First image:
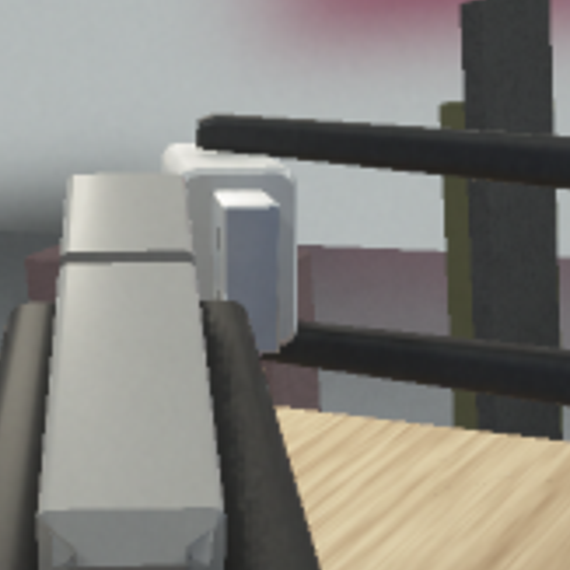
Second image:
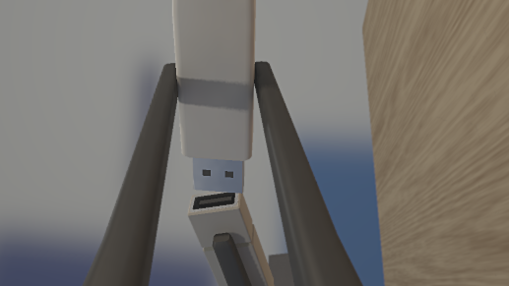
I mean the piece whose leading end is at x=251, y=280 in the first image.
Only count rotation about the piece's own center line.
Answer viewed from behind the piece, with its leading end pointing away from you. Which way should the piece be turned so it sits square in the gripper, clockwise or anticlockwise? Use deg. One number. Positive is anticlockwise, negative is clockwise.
+8
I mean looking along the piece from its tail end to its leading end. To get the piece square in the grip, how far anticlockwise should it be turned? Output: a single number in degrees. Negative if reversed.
+8
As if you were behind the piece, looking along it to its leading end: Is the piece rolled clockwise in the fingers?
yes
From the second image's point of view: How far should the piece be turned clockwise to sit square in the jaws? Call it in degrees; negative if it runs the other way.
-8
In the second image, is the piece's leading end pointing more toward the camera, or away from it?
away
